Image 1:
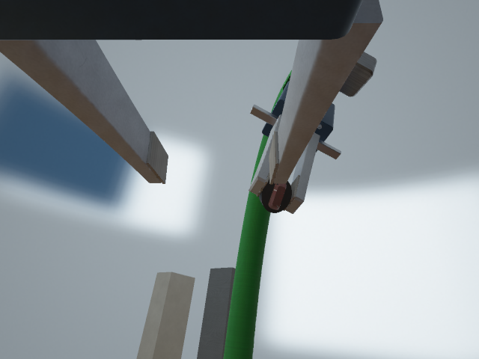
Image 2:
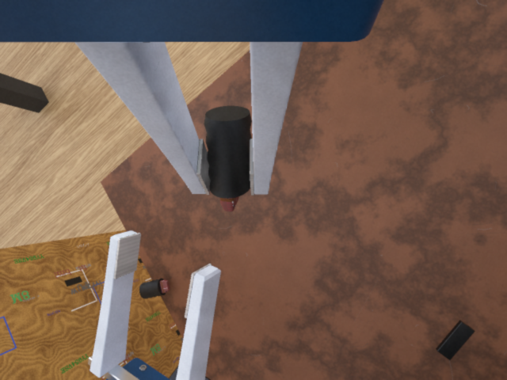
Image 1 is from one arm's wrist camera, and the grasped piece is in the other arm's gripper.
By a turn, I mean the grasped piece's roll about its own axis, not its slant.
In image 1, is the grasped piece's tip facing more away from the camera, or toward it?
toward
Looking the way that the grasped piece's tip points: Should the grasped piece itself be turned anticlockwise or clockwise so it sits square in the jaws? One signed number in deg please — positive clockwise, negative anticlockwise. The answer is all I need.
-9
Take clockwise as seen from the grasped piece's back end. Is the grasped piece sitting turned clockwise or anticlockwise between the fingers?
clockwise
